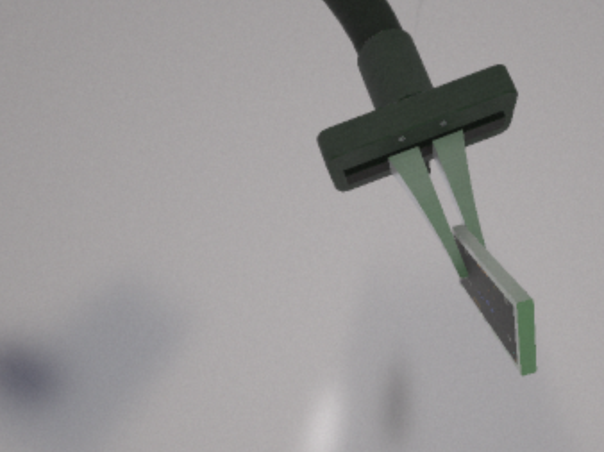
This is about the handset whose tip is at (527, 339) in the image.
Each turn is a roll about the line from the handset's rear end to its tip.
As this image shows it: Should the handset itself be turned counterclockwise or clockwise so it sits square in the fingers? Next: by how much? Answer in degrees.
7° counterclockwise
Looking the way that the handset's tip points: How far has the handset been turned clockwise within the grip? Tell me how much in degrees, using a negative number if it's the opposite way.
-7
